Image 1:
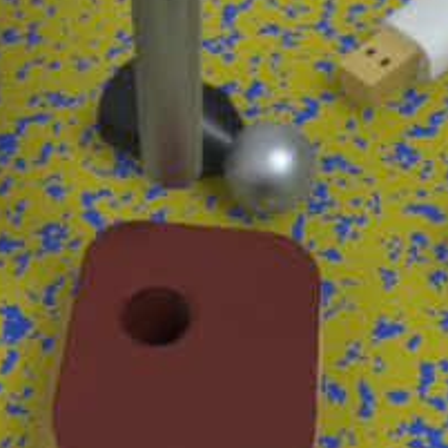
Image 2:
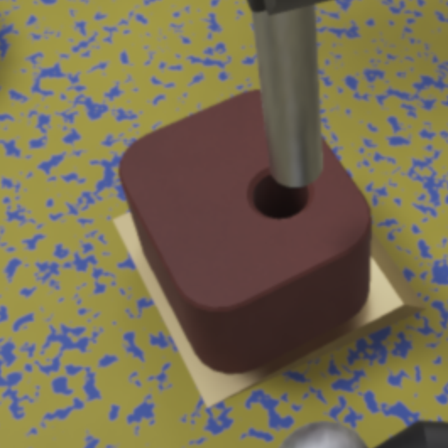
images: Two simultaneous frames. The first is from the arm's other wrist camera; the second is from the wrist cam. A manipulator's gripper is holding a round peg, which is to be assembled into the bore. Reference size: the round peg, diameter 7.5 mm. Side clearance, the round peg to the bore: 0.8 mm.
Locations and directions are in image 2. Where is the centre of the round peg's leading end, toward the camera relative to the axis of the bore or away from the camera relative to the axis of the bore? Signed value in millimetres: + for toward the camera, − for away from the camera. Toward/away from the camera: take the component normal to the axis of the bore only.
9.1

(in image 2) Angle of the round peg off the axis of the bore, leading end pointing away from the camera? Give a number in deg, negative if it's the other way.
-1

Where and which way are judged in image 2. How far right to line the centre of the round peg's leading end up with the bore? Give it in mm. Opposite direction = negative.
-2.7
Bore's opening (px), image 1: (156, 311)
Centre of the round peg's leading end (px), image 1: (172, 165)
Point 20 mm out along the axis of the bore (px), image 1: (153, 225)
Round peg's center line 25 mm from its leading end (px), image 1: (166, 27)
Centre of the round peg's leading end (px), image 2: (296, 165)
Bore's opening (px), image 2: (280, 192)
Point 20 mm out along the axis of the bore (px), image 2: (272, 114)
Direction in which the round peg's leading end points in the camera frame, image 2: [0.03, 0.65, 0.76]
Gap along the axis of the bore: 19.7 mm
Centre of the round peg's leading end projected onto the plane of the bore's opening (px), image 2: (302, 239)
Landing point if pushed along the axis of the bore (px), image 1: (173, 253)

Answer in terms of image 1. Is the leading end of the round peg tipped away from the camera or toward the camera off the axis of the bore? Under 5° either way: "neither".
neither

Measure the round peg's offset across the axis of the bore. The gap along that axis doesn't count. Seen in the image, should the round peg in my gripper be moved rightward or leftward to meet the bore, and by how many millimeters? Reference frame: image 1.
Leftward, 2.6 mm

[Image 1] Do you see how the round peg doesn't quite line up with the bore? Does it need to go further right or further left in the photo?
It needs to go further left.
